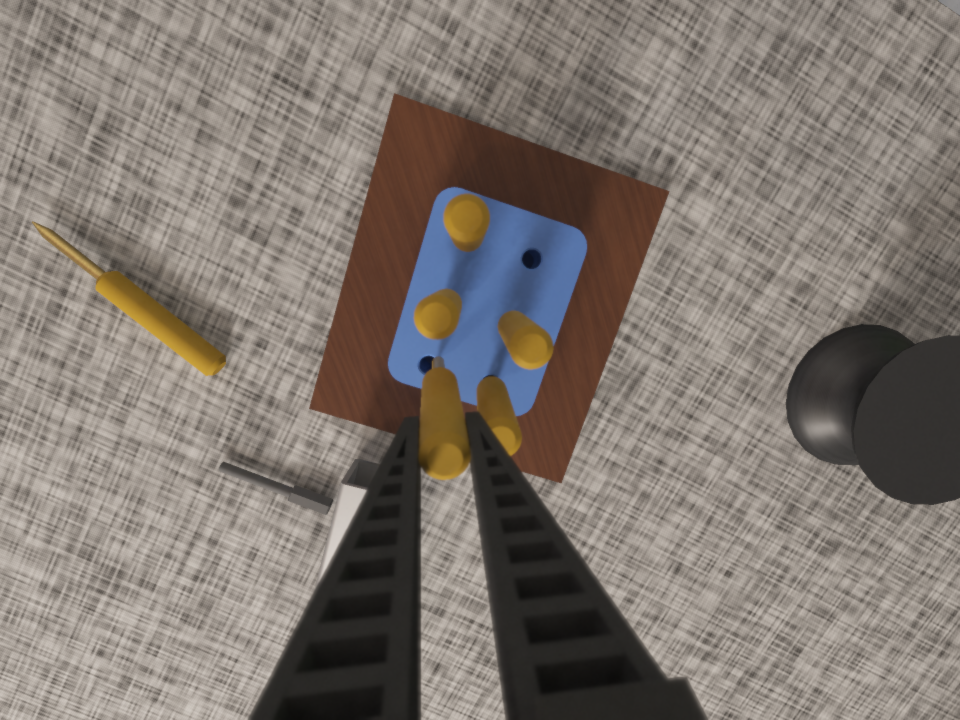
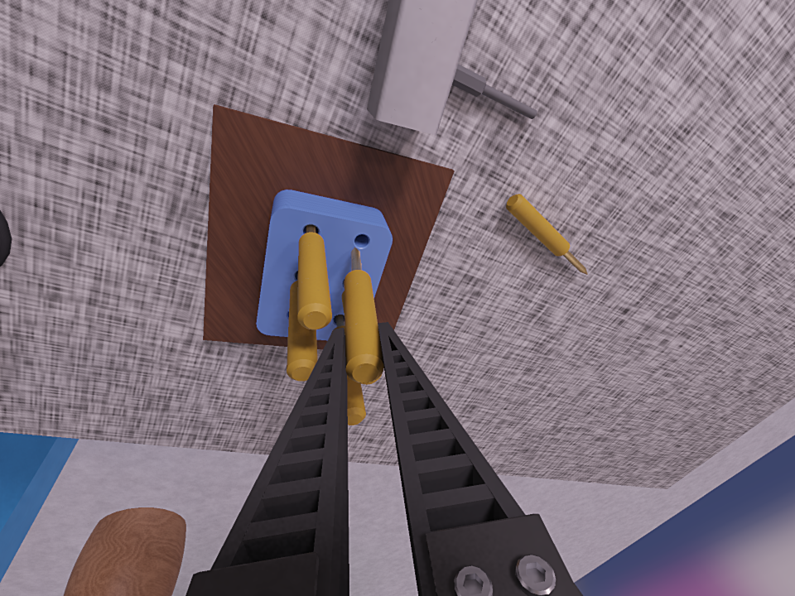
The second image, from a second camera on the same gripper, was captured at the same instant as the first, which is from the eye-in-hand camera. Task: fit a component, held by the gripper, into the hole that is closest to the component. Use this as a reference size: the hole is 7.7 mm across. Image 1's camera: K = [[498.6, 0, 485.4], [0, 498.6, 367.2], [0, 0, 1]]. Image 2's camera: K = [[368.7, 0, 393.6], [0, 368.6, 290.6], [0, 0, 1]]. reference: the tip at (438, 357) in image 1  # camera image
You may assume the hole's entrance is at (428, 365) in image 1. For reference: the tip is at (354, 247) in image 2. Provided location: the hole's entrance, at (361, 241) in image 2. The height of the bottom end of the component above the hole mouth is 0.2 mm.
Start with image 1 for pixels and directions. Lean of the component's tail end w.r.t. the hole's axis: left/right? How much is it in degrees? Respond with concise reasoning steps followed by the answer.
Tip at (438, 357)
50 mm back along its center line: (440, 395)
If it were straight, that would be at (427, 384)
The difference has a component of 12.4 px right
At about 3.22 px/mm, that's 12.4 / 3.22 = 3.9 mm
Its tail end leans asin(3.9 / 50) = 4° that way, so its tip points left
Final answer: 4° right
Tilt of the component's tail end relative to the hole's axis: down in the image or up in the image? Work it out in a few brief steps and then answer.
Tip at (438, 357)
50 mm back along its center line: (440, 395)
If it were straight, that would be at (427, 384)
The difference has a component of 12.0 px down in the image
At about 3.13 px/mm, that's 12.0 / 3.13 = 3.8 mm
Its tail end leans asin(3.8 / 50) = 4° that way, so its tip points up in the image
Final answer: Down
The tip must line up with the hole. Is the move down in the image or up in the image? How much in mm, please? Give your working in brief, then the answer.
Tip at (438, 357), hole at (428, 365)
Gap along the axis ≈ 0.2 mm
Pushed straight in, it lands at (438, 357)
Its miss has a component of 7.4 px up in the image
Scale that way ≈ 2.41 px/mm
Offset = 7.4 / 2.41 = 3.1 mm
Final answer: 3.1 mm down
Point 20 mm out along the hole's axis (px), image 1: (424, 374)
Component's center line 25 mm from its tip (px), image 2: (356, 269)
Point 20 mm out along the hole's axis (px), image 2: (367, 260)
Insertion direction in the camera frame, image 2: [-0.20, -0.56, 0.80]
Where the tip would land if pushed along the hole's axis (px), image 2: (354, 247)
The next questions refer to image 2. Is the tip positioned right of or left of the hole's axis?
Left
